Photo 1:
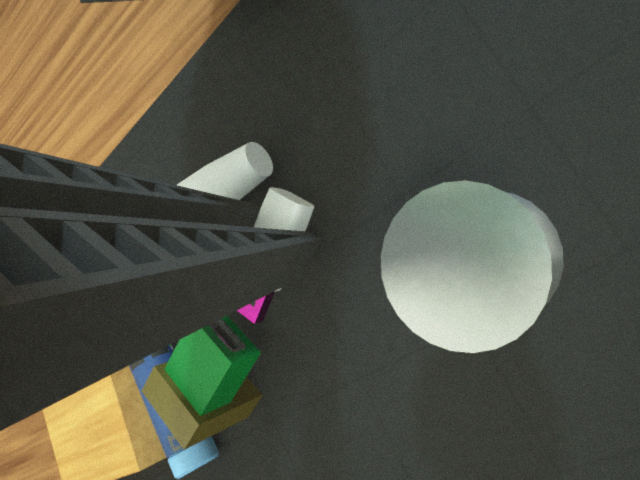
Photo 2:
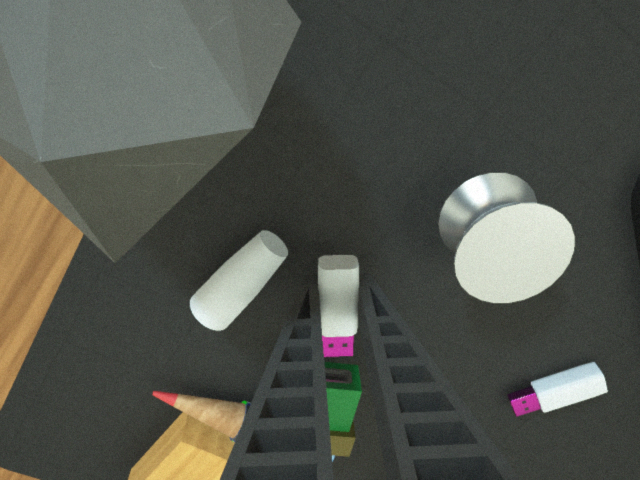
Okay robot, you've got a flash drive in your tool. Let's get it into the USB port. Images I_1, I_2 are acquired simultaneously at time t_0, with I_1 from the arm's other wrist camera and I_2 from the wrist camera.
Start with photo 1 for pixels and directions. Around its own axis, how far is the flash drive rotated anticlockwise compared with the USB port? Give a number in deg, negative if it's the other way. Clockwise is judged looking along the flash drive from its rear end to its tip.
0

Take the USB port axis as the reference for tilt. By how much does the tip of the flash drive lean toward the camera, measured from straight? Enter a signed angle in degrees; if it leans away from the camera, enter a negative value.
8°

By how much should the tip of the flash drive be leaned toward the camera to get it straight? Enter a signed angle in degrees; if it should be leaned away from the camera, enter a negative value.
-8°
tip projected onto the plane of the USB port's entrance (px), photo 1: (234, 332)

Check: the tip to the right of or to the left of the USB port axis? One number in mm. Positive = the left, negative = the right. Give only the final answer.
-1.9

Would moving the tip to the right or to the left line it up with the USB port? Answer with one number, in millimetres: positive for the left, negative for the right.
+1.9
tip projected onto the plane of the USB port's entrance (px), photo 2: (333, 368)
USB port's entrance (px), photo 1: (226, 334)
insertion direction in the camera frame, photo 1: [-0.48, 0.80, 0.36]
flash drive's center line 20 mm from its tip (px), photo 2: (337, 311)
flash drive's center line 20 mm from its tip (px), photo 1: (267, 258)

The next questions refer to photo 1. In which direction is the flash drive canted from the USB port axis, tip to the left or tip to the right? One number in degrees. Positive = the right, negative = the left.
+7

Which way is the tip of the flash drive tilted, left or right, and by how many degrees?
Right, 7 degrees
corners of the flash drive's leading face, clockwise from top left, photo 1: (228, 304), (237, 303), (262, 322), (253, 324)
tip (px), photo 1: (245, 313)
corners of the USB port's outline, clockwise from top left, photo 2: (317, 368), (348, 371), (349, 381), (318, 378)

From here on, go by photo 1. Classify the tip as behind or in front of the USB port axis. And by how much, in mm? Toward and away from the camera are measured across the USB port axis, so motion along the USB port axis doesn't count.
behind, 3.2 mm

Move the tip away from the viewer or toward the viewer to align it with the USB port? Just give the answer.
toward
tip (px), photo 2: (337, 352)
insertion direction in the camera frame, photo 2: [-0.18, 0.84, 0.51]
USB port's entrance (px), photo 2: (333, 375)
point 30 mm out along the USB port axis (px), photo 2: (349, 316)

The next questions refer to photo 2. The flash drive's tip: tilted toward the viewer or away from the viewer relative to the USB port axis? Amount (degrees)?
0°

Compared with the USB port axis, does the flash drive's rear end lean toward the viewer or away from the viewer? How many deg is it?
0°
